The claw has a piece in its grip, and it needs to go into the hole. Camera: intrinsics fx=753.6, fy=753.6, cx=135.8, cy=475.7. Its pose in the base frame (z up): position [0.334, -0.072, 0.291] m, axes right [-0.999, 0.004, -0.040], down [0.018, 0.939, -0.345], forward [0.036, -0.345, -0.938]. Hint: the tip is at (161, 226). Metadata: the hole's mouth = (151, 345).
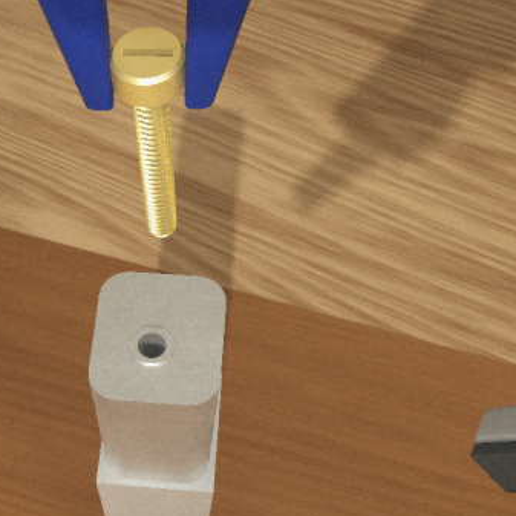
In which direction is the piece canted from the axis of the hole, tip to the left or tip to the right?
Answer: right
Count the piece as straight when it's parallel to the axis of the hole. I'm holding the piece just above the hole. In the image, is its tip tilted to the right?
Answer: Yes
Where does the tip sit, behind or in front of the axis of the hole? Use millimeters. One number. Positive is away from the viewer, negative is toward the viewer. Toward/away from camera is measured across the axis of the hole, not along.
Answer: -0.7
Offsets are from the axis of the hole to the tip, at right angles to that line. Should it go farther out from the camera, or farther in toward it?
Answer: Farther out from the camera, 0.7 mm.
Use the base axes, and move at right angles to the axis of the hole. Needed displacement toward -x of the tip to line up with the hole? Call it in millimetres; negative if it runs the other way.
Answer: -2.4
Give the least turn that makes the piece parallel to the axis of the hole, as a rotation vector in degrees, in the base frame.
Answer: [0, -3, 0]
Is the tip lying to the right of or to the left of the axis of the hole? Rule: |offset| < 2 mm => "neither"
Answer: right
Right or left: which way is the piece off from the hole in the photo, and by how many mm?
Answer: Right, 2.4 mm
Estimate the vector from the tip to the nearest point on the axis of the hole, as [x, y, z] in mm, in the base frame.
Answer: [2.4, -0.7, 0.0]
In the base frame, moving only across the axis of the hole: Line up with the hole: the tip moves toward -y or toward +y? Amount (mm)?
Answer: -y, 0.7 mm
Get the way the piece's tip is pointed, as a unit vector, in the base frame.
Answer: [-0.05, 0.00, -1.00]
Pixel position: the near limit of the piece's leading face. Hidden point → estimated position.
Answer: (162, 238)
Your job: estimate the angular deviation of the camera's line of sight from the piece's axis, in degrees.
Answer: 39 degrees
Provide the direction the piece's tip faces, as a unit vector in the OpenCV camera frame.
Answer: [0.09, 0.34, 0.93]
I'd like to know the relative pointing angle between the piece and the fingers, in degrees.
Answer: 11 degrees
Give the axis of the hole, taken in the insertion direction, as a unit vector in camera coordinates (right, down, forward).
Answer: [0.04, 0.34, 0.94]
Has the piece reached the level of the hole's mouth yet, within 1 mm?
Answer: no
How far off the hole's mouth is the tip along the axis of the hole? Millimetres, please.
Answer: 39.6 mm
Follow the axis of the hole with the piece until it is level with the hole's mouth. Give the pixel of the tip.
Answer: (163, 347)
